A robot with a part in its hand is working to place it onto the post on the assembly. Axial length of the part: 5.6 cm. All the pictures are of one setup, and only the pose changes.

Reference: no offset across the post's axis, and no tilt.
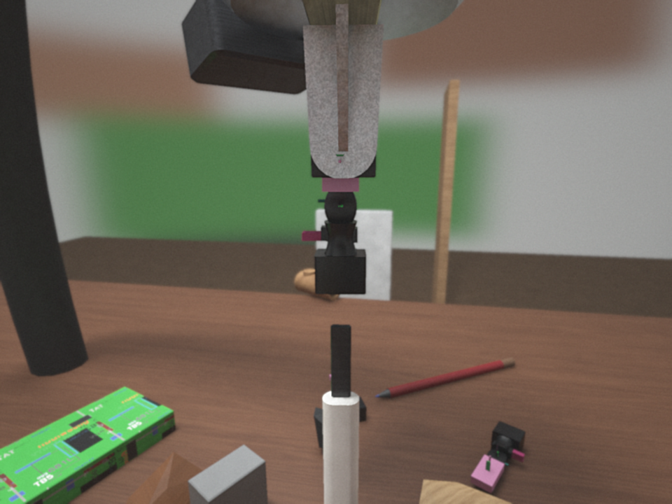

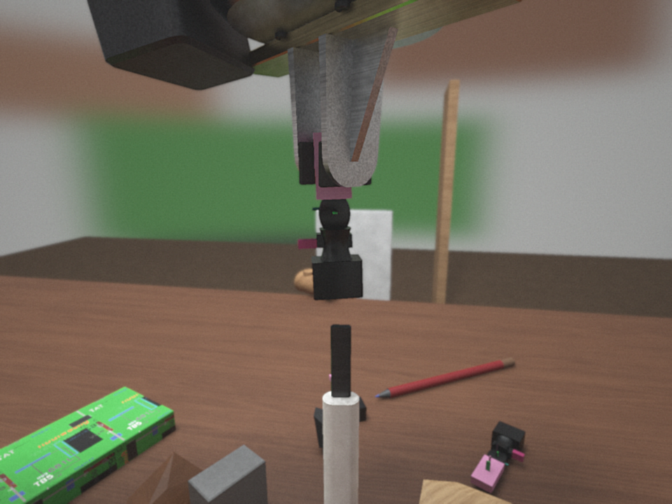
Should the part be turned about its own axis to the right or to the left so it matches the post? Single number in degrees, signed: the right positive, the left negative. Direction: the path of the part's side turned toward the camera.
-6

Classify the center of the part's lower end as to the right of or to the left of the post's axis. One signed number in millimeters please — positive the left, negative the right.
1.2

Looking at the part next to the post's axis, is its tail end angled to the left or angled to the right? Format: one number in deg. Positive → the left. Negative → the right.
2

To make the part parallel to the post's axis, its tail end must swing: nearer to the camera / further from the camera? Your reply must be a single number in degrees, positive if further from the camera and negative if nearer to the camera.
-2
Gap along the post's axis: 10.9 mm

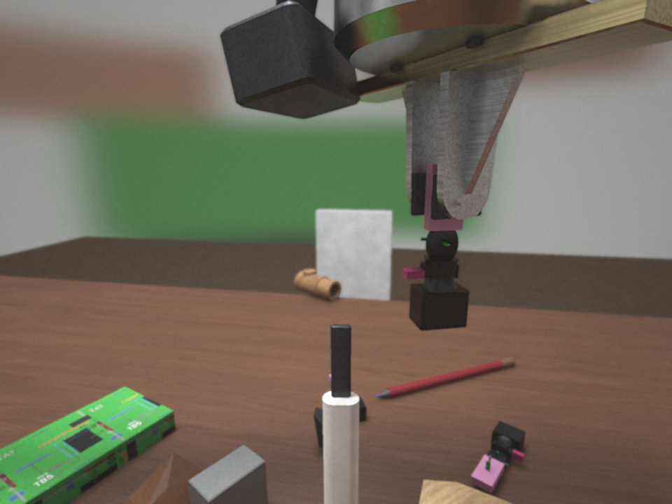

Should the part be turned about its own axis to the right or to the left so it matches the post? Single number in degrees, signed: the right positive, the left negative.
-12

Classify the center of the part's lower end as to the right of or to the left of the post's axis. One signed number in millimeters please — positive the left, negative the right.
-34.6

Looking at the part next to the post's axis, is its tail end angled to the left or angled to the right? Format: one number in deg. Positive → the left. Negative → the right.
0

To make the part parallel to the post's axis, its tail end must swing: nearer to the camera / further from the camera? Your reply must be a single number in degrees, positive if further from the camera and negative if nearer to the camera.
0
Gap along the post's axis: 0.7 mm

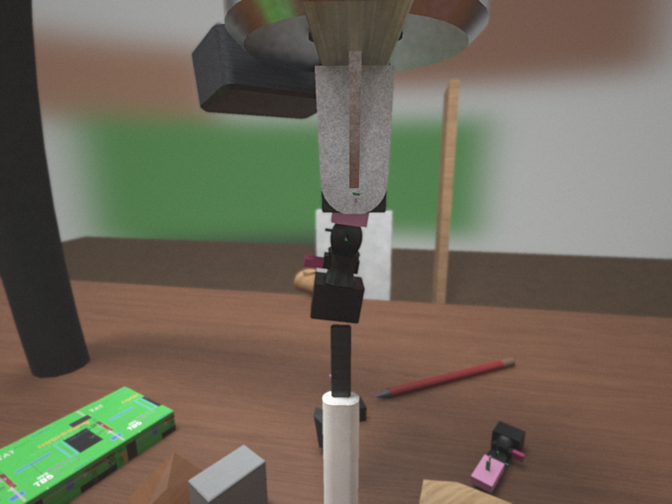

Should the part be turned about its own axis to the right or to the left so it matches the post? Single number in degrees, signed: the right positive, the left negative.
-5

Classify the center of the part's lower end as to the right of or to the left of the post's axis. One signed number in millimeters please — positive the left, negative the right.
2.5

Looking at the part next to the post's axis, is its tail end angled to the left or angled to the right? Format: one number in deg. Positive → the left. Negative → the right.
-9

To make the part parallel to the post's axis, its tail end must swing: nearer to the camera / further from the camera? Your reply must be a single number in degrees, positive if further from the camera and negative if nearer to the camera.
5
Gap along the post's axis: 3.4 mm

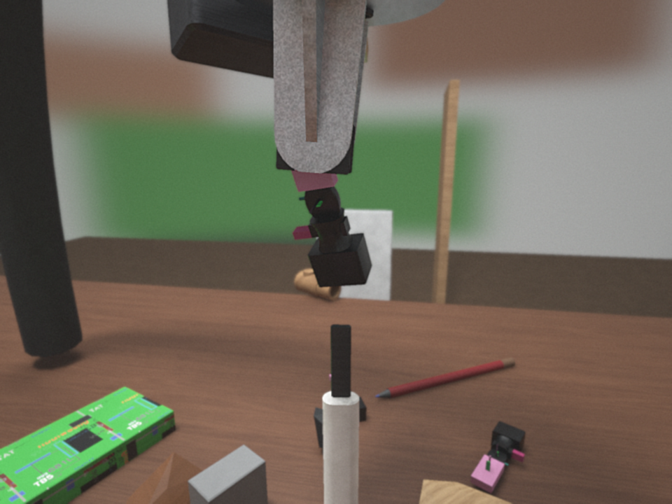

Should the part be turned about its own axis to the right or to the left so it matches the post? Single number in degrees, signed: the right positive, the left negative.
16

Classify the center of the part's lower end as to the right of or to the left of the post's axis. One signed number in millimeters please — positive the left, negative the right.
-1.8

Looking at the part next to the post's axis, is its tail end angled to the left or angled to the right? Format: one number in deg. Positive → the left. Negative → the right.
15

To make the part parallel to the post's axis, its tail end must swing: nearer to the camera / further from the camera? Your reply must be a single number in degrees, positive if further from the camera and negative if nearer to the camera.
16
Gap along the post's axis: 18.4 mm

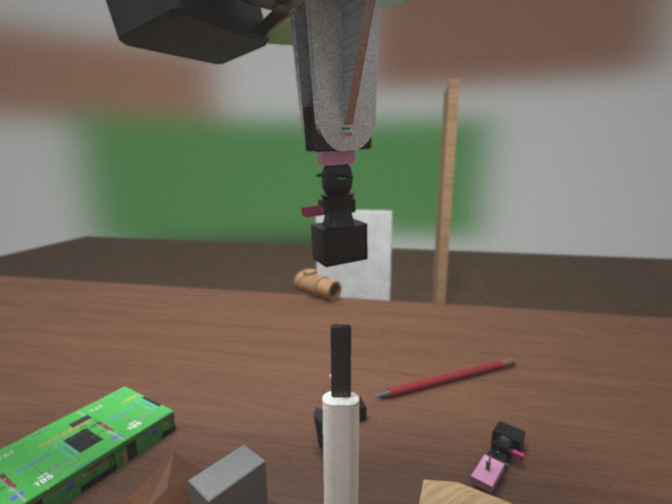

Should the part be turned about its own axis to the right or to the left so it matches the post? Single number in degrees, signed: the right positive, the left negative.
-29

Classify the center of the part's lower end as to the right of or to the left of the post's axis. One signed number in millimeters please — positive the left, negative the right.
0.3

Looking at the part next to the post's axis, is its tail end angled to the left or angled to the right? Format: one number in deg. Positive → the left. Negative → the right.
2

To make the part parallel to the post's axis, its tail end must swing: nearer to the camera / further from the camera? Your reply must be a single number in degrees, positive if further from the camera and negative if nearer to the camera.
4
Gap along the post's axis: 22.5 mm

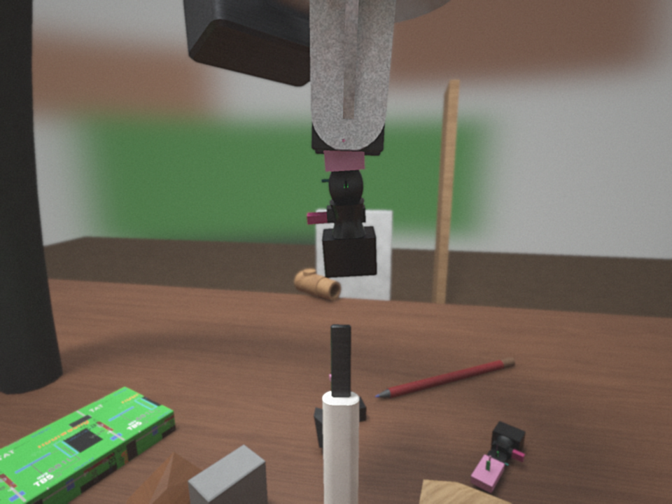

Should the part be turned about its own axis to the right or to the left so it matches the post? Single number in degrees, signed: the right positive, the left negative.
-1

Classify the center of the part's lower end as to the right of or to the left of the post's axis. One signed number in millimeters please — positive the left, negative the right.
-3.5

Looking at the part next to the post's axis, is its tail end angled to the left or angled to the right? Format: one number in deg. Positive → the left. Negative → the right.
3

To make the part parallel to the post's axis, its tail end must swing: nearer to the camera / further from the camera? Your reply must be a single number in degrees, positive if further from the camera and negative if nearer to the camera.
9
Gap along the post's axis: 21.5 mm

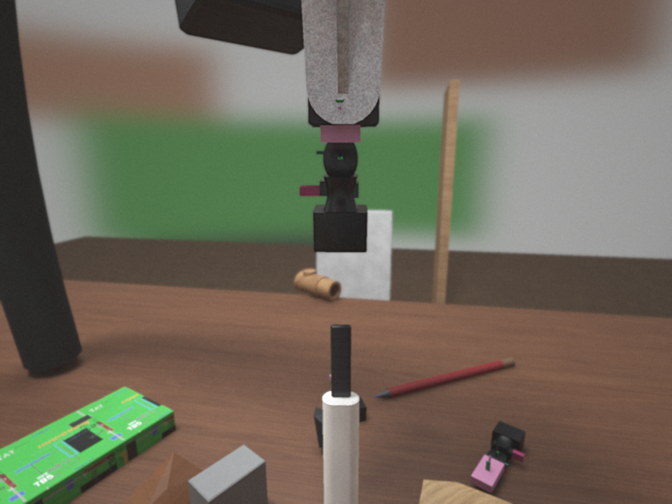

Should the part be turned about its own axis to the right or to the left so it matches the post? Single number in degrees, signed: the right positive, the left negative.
0

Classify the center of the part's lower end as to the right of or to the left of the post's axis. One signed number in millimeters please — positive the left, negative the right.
0.0

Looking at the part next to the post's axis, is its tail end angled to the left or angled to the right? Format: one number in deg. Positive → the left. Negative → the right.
0

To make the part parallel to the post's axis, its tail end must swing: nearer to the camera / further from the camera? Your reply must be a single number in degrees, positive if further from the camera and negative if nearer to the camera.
6
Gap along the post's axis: 29.5 mm
